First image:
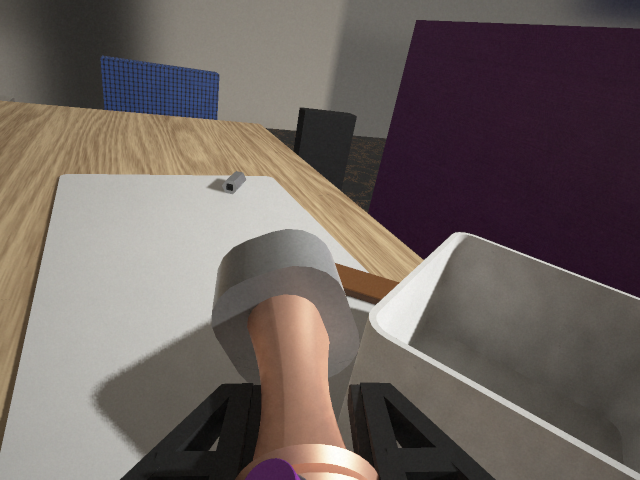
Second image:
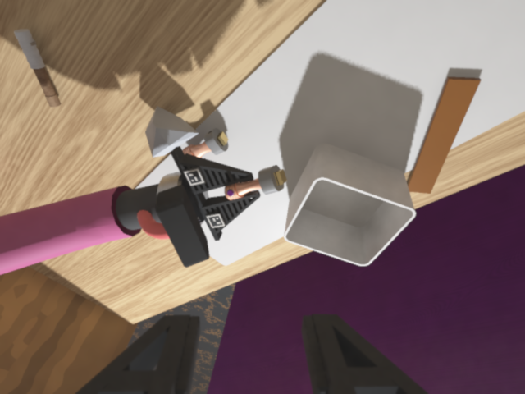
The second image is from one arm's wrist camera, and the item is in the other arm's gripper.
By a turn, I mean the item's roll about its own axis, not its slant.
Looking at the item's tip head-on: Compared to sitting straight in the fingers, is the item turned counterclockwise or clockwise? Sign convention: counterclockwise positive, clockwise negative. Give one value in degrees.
-19
